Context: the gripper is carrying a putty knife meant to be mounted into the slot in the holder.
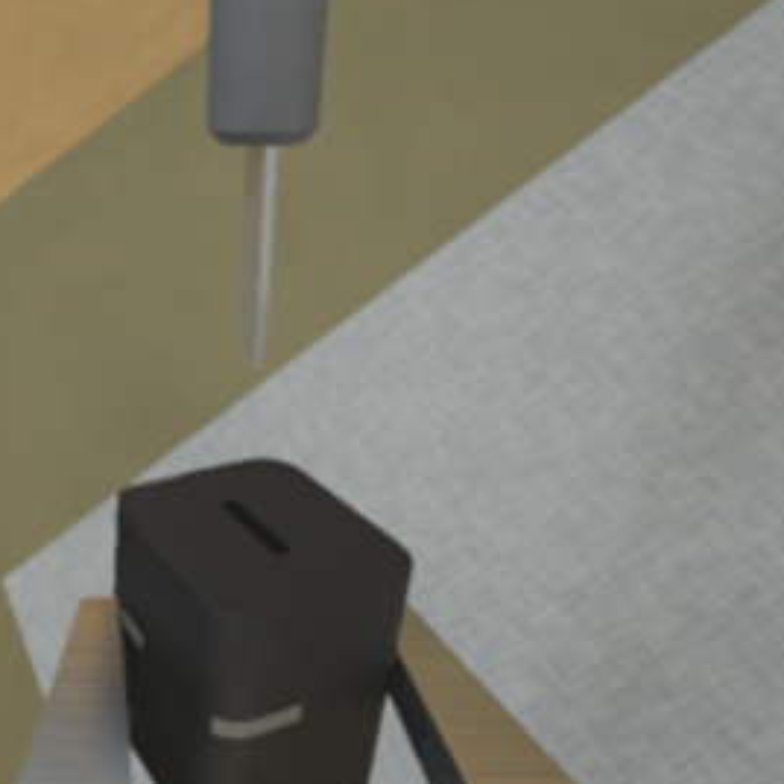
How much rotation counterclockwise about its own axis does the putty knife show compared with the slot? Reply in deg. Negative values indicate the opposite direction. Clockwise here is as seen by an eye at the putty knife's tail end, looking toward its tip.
-23
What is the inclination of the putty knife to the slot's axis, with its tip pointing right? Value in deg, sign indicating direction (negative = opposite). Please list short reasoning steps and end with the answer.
Tip at x=250, y=356
30 mm back along its center line: x=259, y=154
If it were straight, that would be at x=270, y=156
The difference has a component of 11.1 px left
At about 7.25 px/mm, that's 11.1 / 7.25 = 1.5 mm
Its tail end leans asin(1.5 / 30) = 3° that way, so its tip points right
Answer: 3
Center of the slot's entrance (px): x=254, y=526
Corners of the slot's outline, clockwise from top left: x=219, y=503, x=235, y=499, x=293, y=551, x=276, y=556
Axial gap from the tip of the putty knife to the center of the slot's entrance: 29.1 mm
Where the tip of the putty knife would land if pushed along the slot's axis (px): x=233, y=518
